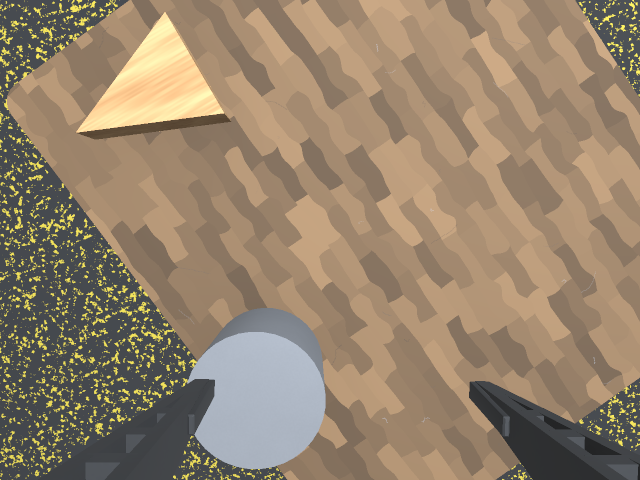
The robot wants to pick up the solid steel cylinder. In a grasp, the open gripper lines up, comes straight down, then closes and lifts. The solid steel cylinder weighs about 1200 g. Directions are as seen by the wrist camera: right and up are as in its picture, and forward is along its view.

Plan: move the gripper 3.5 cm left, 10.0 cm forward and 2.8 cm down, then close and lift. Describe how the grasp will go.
It's held firmly, and lifts cleanly.

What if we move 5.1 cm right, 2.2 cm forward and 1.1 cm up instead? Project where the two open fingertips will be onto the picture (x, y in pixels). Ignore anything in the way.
(385, 333) and (601, 336)
